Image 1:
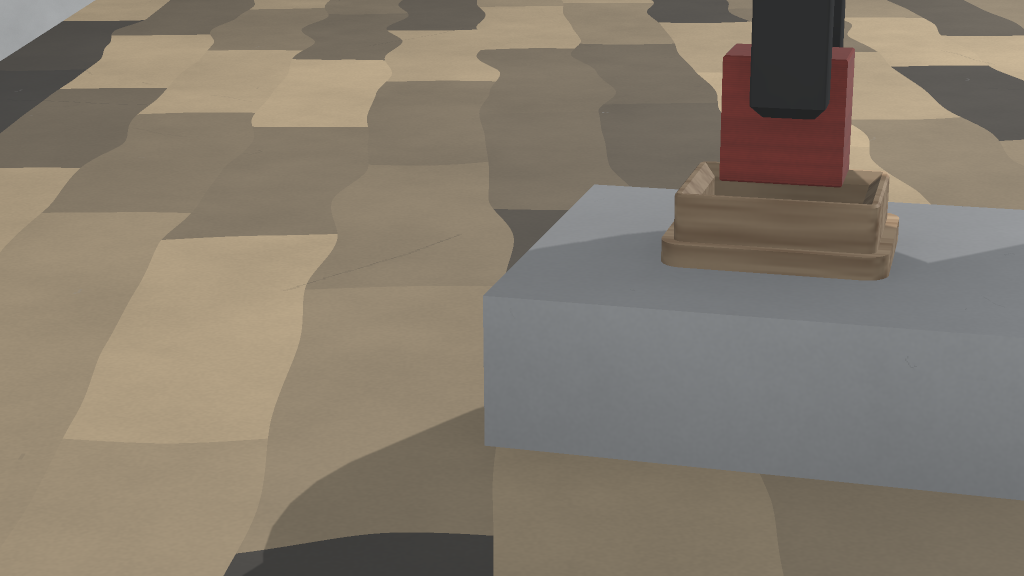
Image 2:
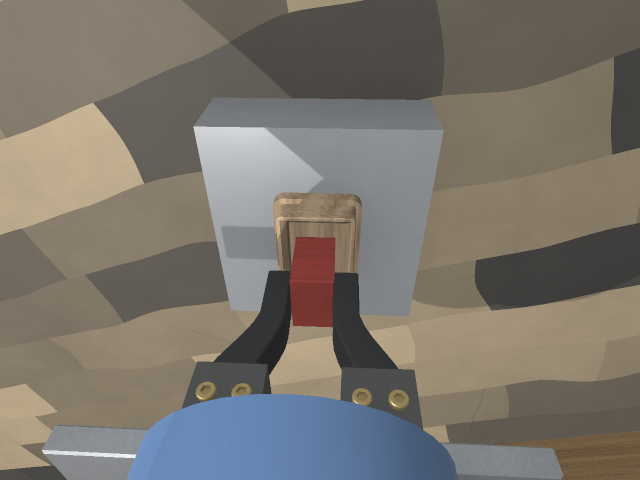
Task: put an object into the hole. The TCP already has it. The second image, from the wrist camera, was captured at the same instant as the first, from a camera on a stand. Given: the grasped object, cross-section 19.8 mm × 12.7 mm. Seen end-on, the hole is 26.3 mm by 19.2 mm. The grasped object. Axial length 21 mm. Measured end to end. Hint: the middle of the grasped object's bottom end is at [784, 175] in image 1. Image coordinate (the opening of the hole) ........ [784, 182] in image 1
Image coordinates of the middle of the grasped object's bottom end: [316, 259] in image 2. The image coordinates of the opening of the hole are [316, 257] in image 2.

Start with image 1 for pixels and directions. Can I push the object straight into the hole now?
Yes. It's lined up and straight, so slide it straight in.
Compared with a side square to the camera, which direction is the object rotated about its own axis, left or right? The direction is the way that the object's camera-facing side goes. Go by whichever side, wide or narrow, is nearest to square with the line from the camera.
left
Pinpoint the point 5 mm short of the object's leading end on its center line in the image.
[786, 146]
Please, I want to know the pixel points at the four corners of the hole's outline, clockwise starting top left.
[715, 165], [870, 173], [860, 200], [695, 191]
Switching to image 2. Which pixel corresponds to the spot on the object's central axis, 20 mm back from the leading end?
[312, 303]
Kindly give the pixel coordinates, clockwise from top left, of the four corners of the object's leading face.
[296, 236], [335, 237], [334, 281], [298, 280]
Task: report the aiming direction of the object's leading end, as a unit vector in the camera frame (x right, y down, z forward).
[0.05, -0.62, 0.78]
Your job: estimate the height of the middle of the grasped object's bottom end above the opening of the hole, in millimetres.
1.1 mm
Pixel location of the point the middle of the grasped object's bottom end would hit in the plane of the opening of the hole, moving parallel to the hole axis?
[316, 257]
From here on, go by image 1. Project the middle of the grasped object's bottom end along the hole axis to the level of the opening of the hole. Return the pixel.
[784, 182]
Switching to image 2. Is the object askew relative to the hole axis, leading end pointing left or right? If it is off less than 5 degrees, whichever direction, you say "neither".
neither
